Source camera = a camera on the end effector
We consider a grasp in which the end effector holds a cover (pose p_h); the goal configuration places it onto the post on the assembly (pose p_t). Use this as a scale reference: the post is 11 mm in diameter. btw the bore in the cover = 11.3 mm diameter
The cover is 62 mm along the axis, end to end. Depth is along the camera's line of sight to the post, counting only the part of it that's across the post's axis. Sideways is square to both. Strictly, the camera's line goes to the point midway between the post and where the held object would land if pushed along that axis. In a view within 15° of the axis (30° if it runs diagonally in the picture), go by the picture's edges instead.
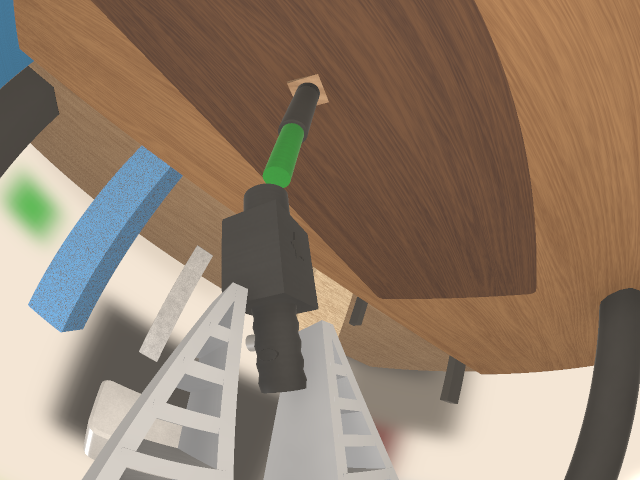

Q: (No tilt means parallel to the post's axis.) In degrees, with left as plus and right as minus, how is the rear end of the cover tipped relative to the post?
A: -17°

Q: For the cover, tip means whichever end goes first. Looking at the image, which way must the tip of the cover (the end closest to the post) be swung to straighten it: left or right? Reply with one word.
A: right

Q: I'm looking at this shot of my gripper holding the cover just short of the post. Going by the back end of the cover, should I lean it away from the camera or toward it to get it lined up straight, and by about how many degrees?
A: Toward the camera, 5°

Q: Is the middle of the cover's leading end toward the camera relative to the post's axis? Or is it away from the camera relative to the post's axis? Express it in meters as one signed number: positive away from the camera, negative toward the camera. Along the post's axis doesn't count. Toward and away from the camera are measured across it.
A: -0.0017

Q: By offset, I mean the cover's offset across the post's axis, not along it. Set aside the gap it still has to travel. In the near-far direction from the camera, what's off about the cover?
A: It's too near the camera.

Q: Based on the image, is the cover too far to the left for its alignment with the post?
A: Yes

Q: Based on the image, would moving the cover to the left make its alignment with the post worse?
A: Yes
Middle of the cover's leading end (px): (265, 197)
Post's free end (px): (276, 177)
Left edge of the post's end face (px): (263, 173)
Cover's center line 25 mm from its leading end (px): (270, 264)
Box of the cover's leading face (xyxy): [243, 182, 287, 209]
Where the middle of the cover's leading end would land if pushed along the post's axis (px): (274, 173)
